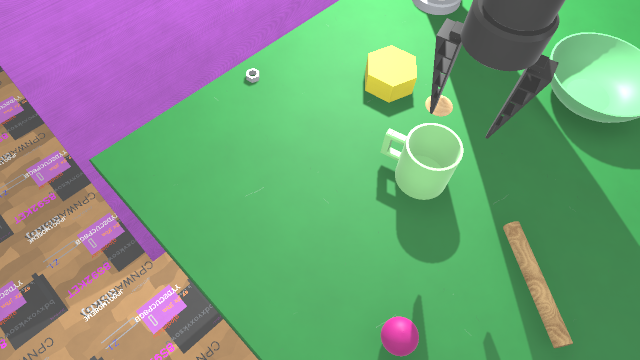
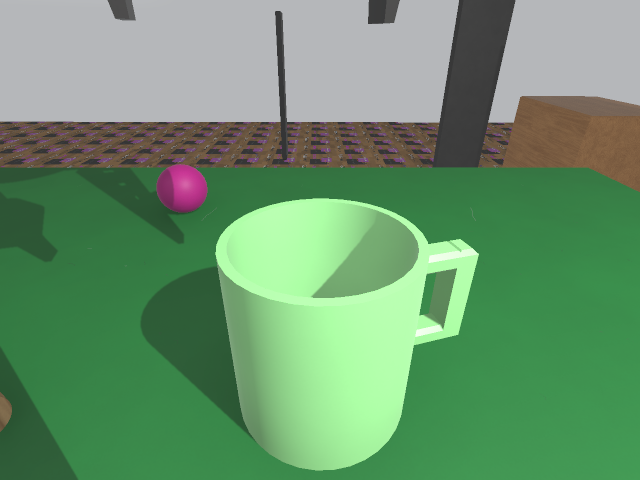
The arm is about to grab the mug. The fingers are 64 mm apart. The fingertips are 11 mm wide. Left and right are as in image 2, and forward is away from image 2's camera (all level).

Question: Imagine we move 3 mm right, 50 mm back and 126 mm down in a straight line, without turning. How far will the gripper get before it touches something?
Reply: About 79 mm
